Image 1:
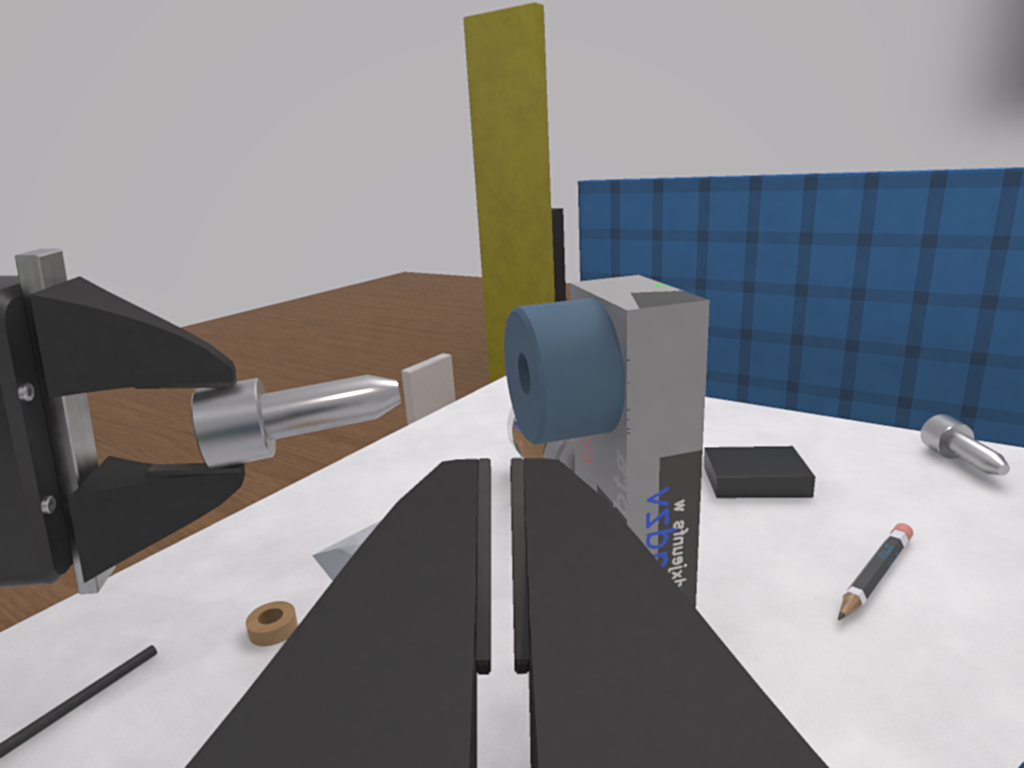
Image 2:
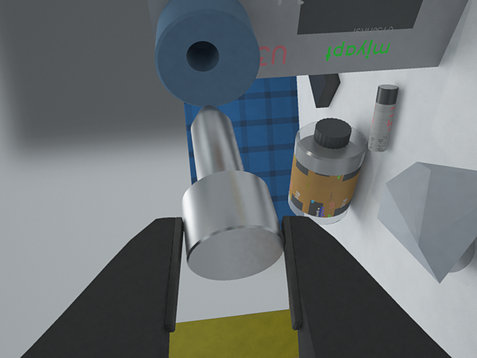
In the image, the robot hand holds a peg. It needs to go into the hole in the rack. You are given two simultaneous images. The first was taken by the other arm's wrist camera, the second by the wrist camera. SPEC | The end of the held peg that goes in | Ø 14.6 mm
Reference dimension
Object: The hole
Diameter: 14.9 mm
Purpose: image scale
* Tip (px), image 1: (398, 391)
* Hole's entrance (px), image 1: (523, 373)
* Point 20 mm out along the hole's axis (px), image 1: (467, 381)
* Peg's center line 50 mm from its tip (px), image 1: (239, 422)
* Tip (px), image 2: (208, 113)
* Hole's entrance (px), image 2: (202, 56)
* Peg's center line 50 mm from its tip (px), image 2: (230, 222)
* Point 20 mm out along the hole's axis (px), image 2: (205, 80)
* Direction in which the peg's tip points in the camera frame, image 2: [-0.18, -0.72, 0.68]
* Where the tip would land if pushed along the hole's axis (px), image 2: (202, 56)
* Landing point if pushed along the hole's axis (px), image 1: (524, 373)
